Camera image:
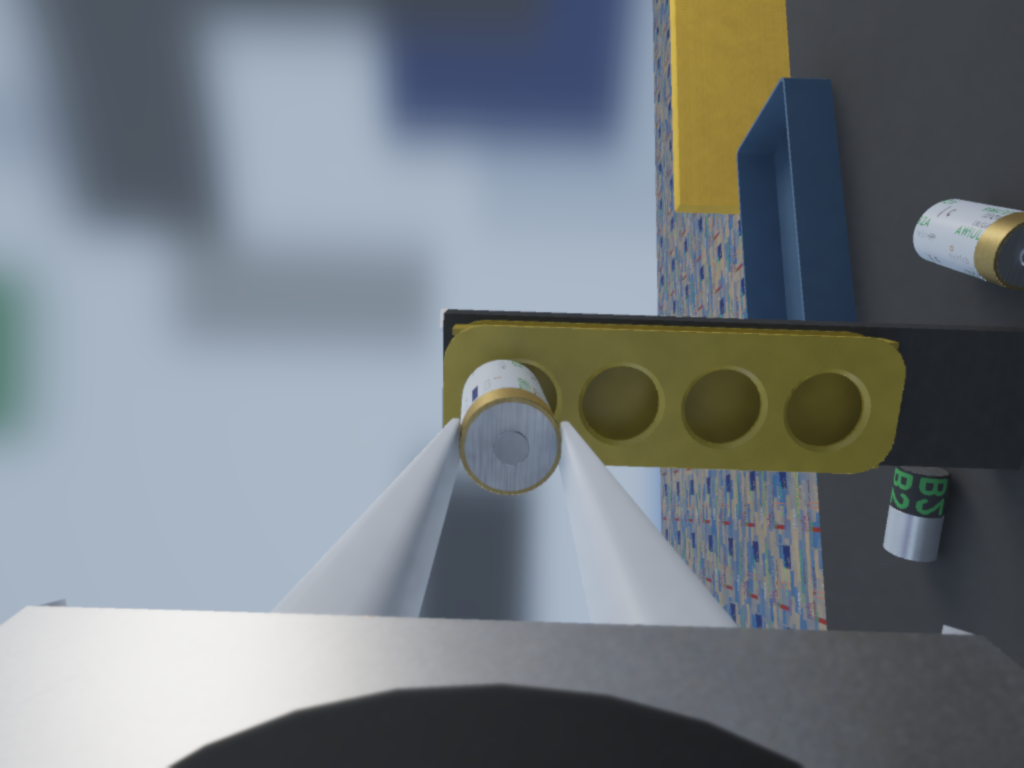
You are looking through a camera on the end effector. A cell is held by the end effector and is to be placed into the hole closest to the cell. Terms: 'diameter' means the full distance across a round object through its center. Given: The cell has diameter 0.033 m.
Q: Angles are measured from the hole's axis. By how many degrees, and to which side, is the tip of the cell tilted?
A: 4° to the left
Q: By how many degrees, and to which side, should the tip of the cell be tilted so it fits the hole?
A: 4° to the right
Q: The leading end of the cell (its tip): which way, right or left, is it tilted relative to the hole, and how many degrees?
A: Left, 4°
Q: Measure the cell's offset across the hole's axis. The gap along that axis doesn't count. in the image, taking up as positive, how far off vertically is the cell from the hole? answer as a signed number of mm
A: +4.3 mm
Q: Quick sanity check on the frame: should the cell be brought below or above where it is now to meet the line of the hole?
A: Below
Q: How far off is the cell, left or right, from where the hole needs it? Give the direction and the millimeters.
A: 7.0 mm left
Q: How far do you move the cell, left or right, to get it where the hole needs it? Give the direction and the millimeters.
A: 7.0 mm right
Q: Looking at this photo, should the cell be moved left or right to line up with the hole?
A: It should be moved right.
